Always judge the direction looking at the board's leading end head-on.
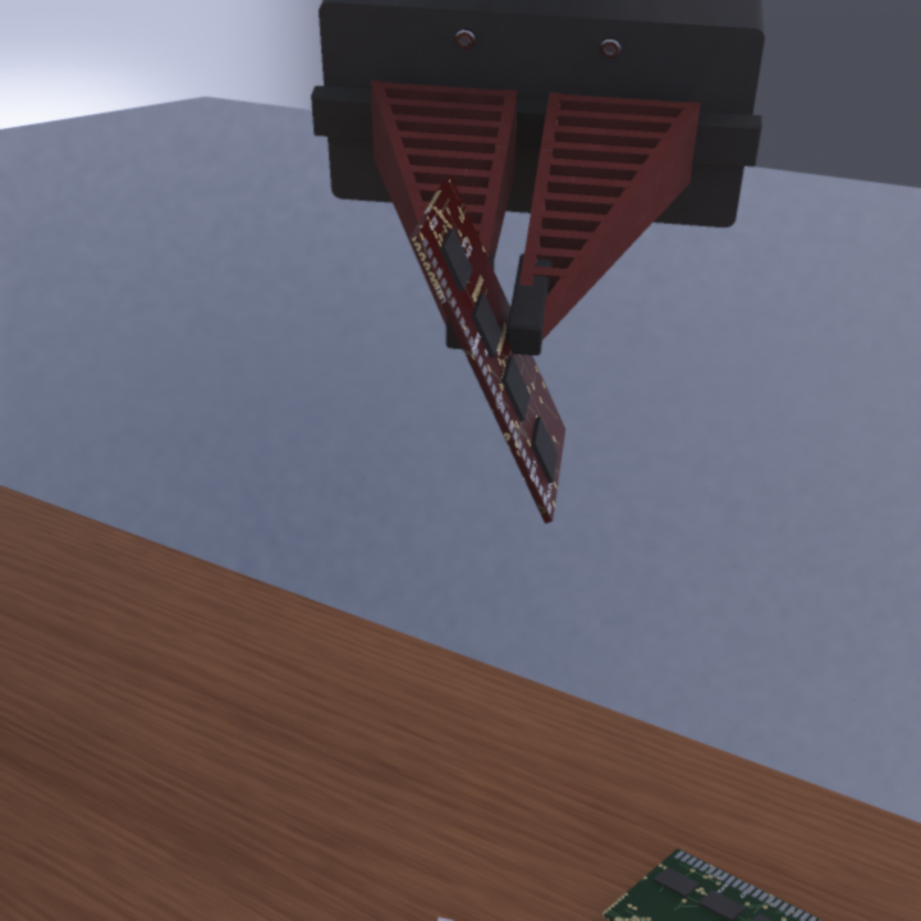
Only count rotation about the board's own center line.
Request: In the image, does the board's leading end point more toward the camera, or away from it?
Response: toward
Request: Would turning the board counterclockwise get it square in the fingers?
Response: no
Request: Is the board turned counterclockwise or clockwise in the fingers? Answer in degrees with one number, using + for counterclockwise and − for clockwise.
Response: 27
